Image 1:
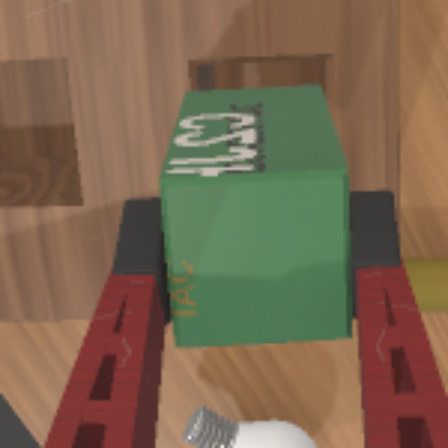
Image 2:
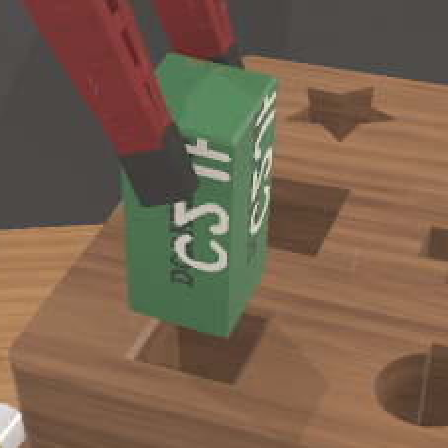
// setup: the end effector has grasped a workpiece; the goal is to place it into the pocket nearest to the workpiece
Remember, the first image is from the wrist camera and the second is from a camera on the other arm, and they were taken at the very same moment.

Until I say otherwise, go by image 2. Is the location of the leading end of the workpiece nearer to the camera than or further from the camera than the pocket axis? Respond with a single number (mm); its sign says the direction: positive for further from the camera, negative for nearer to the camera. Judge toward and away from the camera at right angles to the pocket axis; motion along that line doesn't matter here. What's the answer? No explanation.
1.3
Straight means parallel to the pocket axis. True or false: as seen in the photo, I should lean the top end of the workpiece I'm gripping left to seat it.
True
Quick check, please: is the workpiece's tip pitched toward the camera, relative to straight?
No
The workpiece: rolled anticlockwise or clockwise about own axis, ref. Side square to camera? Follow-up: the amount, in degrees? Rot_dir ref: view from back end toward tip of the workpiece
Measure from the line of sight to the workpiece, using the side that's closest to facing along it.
22 degrees clockwise
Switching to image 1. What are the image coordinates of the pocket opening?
(264, 126)
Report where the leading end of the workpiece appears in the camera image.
(256, 152)
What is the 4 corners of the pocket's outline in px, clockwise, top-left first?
(195, 66), (326, 61), (330, 184), (204, 188)
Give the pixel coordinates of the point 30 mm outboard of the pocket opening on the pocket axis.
(257, 181)
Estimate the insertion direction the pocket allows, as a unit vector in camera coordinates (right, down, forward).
[-0.02, -0.34, 0.94]
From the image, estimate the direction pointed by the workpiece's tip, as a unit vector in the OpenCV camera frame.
[-0.08, -0.27, 0.96]
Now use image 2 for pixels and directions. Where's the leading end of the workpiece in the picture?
(198, 292)
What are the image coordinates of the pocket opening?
(201, 334)
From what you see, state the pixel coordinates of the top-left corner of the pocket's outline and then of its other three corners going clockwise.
(174, 292), (269, 314), (231, 380), (132, 355)
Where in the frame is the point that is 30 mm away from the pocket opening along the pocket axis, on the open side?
(197, 235)
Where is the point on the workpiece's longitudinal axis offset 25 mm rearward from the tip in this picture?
(198, 211)
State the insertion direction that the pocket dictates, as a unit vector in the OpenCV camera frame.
[0.08, 0.68, 0.73]
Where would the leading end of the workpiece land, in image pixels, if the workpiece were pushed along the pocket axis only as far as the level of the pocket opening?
(199, 331)
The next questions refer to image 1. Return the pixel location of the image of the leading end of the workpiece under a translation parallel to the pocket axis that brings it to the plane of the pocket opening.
(259, 131)
